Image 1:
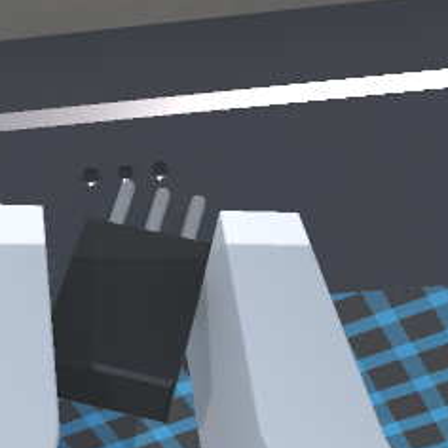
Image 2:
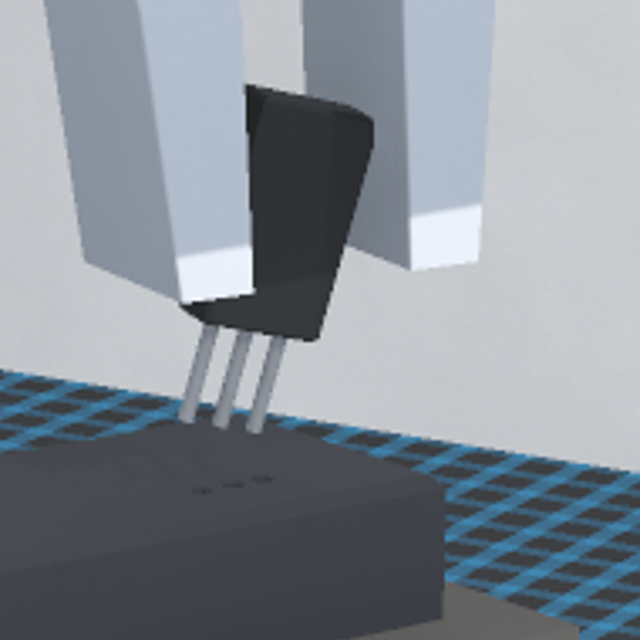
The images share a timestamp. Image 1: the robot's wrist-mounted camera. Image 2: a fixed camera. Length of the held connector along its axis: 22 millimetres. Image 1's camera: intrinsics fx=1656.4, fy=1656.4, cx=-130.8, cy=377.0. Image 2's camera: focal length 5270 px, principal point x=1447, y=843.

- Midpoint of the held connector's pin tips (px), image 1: x=163, y=193
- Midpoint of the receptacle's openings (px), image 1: x=125, y=173
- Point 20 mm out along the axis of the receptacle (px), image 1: x=135, y=366
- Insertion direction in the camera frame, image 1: [0.07, -0.73, 0.68]
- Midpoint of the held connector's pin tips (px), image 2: x=219, y=425
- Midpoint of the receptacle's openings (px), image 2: x=232, y=484
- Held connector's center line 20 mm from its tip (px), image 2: x=301, y=132
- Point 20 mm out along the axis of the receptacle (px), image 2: x=237, y=185
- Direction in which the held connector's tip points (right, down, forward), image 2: [-0.32, 0.92, 0.21]
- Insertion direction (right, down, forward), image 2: [-0.09, 0.95, 0.31]
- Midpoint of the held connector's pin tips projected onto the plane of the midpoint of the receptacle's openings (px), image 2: x=218, y=496
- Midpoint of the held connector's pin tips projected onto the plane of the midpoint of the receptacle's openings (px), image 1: x=160, y=151
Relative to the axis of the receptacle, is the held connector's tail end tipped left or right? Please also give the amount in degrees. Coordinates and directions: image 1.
Left, 12°
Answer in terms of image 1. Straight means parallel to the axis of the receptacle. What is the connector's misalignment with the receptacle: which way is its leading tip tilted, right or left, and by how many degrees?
Right, 12 degrees
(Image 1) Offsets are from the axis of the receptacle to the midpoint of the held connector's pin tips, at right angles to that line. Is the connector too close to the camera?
Yes.
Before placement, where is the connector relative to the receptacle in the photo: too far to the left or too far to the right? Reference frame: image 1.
It's too far to the right.
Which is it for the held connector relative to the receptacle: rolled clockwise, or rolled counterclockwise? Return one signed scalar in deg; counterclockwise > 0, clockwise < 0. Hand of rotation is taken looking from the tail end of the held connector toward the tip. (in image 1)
-12
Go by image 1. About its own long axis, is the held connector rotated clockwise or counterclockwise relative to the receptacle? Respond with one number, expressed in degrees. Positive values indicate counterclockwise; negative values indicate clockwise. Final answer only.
-12
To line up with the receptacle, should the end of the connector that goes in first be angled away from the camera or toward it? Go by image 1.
toward
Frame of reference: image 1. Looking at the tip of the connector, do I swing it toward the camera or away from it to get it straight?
Toward
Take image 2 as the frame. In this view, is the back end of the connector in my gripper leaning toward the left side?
No
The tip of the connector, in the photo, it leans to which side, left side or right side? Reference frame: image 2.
left
